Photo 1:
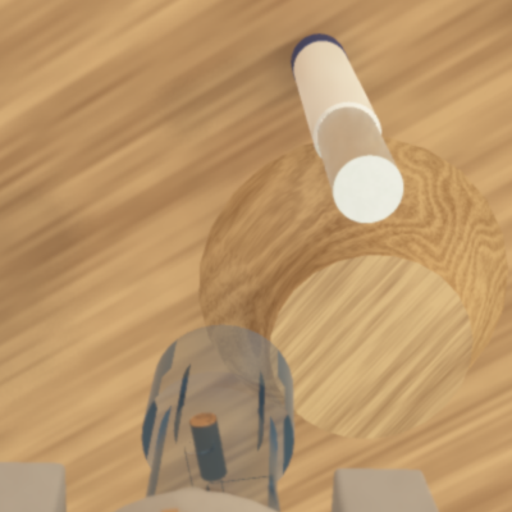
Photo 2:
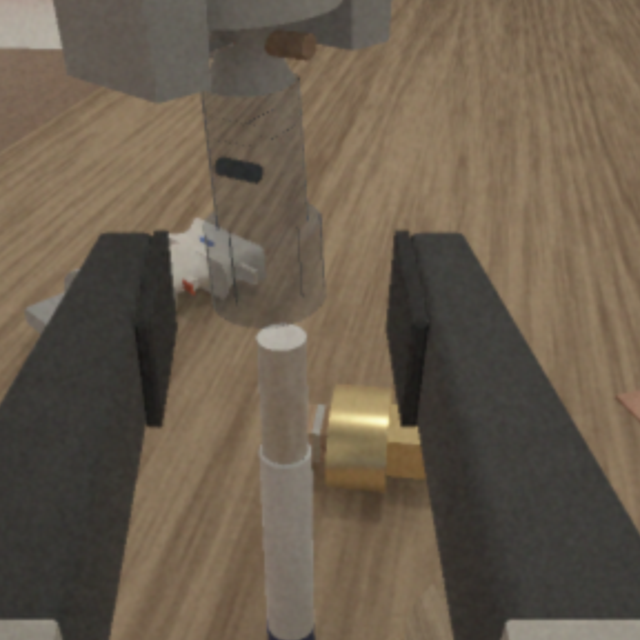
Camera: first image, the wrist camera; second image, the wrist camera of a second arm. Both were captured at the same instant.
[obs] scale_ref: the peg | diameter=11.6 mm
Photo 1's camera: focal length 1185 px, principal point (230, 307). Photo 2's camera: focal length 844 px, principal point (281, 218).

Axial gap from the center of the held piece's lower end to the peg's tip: 29.2 mm
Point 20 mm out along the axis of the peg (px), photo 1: (384, 230)
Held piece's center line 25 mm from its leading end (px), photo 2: (258, 173)
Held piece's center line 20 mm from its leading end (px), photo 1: (216, 455)
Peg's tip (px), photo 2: (281, 336)
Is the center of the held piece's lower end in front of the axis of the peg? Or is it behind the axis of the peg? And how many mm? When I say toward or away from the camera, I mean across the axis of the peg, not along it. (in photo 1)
16.9 mm behind
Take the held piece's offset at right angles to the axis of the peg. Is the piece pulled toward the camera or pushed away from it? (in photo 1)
pushed
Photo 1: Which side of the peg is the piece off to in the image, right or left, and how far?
Left, 27.8 mm
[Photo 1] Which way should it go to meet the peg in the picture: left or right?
Right
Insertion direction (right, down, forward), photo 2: [0.03, 0.91, 0.41]
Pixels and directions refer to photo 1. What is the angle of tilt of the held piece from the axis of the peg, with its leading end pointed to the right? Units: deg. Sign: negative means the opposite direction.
+3.0
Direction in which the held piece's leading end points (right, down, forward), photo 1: [0.04, -0.39, 0.92]
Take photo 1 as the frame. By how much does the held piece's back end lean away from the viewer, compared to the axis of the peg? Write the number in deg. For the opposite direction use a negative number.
-0.9
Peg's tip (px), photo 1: (368, 189)
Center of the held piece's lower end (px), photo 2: (269, 297)
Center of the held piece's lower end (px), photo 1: (223, 388)
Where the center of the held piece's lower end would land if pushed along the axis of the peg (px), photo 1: (222, 310)
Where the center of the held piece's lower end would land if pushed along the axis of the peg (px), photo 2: (274, 424)
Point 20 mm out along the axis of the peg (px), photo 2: (279, 260)
